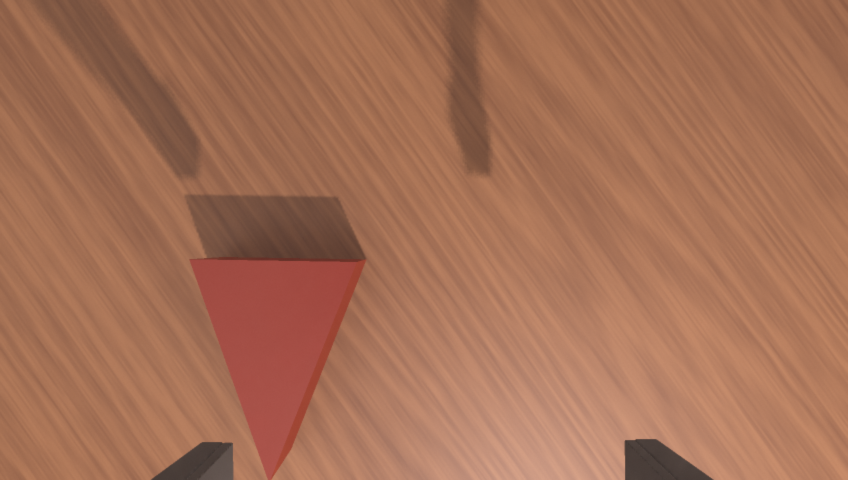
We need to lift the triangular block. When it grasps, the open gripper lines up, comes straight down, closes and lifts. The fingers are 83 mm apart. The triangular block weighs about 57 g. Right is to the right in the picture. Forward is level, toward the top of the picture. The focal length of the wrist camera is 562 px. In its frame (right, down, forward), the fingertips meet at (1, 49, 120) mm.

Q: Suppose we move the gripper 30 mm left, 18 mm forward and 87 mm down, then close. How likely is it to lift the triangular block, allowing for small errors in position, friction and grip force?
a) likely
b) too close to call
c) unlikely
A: b

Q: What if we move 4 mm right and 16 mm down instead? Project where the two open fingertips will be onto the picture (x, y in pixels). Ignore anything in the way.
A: (273, 443) and (617, 441)
